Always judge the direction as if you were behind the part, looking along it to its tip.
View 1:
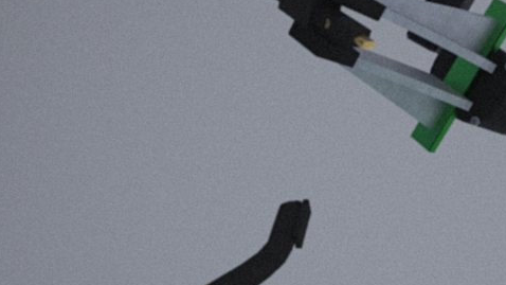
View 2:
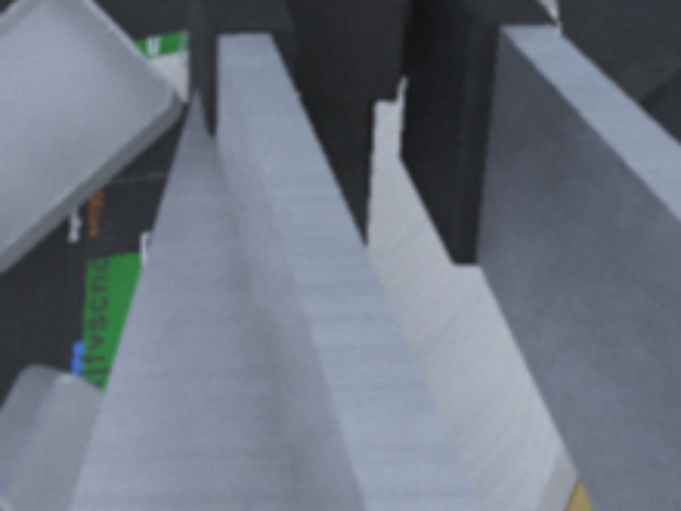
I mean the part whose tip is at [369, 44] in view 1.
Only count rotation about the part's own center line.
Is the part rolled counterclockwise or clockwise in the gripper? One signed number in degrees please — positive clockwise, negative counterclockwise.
18
